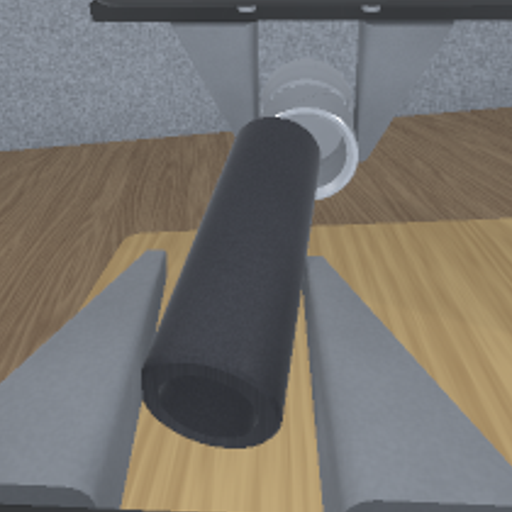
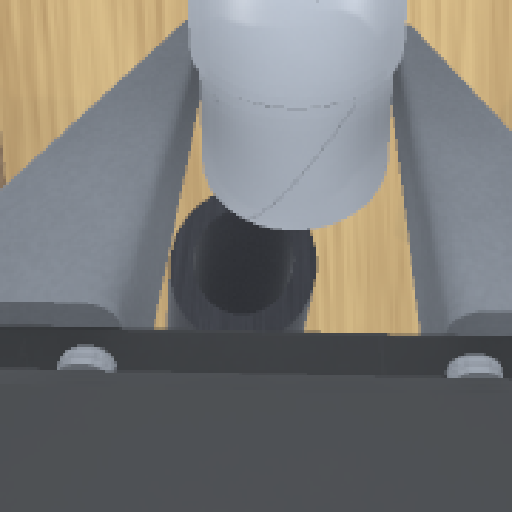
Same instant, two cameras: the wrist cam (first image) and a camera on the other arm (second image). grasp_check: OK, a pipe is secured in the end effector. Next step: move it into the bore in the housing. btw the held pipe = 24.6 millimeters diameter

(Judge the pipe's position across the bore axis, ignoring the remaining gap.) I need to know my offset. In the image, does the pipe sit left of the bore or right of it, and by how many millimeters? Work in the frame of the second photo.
Left of it, 8.7 mm
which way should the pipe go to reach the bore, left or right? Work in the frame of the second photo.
right
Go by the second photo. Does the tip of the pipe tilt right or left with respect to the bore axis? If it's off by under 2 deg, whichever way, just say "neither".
Right
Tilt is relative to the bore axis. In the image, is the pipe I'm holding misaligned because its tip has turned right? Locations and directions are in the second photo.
Yes
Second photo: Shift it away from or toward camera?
Away
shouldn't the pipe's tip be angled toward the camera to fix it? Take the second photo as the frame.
no
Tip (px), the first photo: x=276, y=154
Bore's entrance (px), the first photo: x=305, y=156
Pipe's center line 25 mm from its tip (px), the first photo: x=259, y=216
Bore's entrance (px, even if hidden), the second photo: x=295, y=151
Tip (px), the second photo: x=244, y=257
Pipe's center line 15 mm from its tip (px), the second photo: x=237, y=309
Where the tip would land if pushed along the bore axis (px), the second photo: x=243, y=185
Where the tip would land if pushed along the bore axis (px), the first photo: x=279, y=133
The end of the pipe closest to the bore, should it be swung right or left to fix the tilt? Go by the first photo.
It should be swung left.
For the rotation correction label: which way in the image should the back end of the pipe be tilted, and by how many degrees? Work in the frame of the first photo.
Right, 6°
